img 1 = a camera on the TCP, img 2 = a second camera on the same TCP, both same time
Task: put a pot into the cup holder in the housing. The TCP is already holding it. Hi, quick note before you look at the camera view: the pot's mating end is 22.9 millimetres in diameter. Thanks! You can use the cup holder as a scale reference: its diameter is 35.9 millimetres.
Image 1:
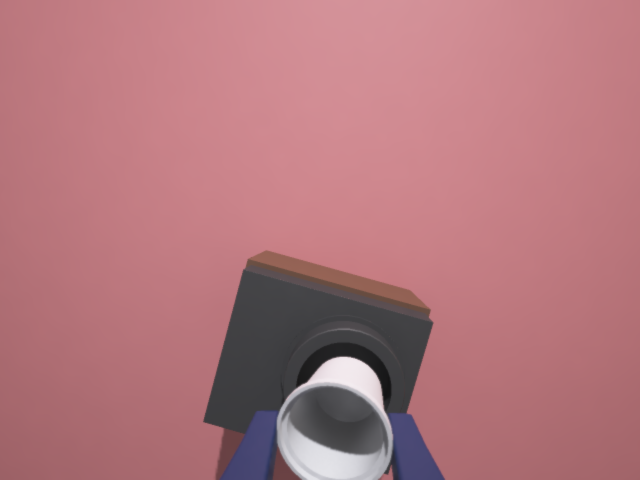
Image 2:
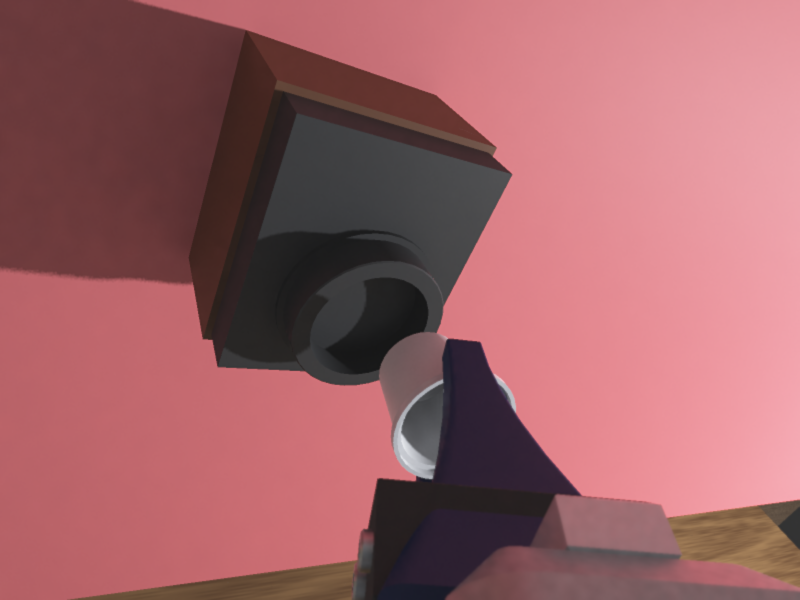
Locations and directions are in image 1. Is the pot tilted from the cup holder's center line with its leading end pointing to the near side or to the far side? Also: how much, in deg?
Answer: near side, 3°

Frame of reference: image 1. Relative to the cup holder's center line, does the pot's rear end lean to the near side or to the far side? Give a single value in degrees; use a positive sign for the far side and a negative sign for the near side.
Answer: +3

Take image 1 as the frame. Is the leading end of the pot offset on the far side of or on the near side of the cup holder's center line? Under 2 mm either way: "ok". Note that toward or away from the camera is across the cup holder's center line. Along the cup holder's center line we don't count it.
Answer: near side

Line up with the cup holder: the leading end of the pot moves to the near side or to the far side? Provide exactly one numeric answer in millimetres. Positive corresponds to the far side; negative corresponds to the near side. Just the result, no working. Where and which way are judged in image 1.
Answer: +7.8

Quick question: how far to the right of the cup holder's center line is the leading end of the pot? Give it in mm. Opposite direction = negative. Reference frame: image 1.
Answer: +0.9

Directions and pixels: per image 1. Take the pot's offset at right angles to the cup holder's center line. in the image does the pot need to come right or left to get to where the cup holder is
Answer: left

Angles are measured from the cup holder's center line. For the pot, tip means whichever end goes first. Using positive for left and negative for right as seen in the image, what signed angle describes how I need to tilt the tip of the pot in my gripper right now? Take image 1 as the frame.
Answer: 10°

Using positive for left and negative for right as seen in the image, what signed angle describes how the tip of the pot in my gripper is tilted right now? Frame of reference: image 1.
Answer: -10°
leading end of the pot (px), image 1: [346, 390]
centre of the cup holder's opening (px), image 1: [343, 389]
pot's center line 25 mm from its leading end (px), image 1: [332, 437]
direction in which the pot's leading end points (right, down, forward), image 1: [0.21, -0.12, 0.97]
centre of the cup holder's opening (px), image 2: [371, 328]
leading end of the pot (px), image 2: [419, 368]
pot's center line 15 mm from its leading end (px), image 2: [439, 401]
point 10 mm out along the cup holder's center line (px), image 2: [382, 351]
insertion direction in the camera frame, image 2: [-0.35, -0.60, 0.72]
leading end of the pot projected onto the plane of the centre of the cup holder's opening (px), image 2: [396, 326]
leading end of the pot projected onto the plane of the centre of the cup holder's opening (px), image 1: [344, 368]
